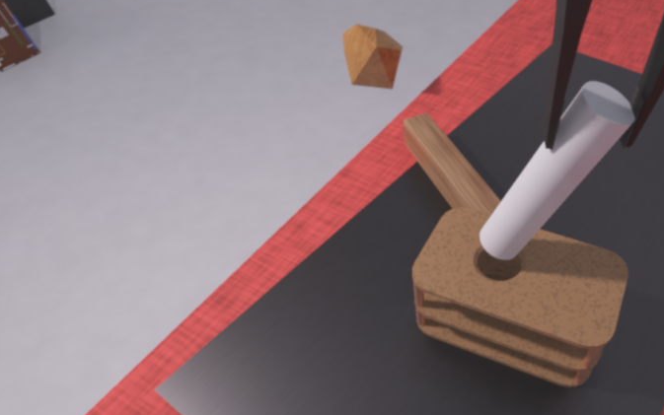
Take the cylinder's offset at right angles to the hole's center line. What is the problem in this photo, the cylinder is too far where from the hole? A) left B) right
A
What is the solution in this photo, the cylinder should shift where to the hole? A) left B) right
B
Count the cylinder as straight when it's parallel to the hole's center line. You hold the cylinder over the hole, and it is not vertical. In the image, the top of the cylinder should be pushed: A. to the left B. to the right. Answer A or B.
A
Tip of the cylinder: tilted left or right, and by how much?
Left by 21°
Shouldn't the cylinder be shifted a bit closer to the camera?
Yes
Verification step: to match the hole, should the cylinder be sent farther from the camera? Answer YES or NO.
NO
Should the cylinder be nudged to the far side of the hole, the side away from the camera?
No
